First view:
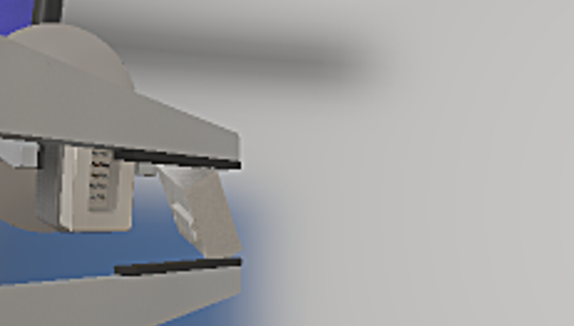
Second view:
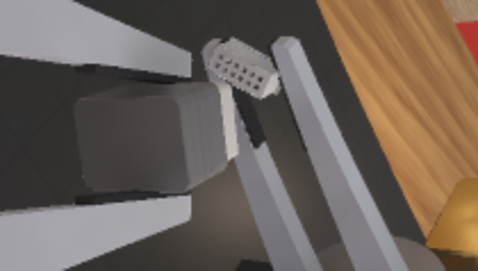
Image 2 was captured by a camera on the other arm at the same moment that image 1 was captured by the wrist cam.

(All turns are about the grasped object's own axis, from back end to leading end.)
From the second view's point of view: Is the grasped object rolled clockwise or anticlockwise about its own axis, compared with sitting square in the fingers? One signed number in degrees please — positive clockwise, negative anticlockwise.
30.6
